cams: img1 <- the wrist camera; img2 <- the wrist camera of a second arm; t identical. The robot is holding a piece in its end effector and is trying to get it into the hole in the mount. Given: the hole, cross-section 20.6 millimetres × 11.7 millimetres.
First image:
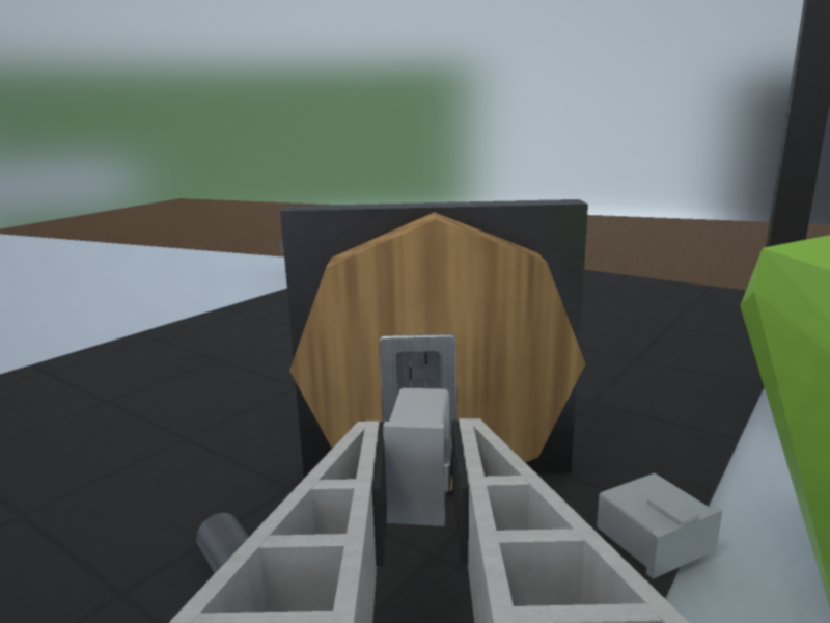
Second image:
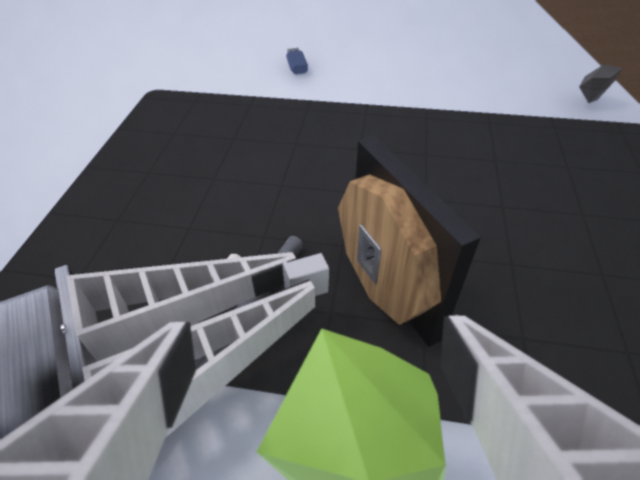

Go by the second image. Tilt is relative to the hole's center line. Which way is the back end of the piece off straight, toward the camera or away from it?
Away from the camera, by 3.3°.

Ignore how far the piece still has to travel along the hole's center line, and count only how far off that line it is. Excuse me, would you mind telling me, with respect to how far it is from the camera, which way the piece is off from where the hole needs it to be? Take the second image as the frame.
Too near the camera

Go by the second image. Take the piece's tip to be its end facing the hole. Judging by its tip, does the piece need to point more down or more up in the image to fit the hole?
up

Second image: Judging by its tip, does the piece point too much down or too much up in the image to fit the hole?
down
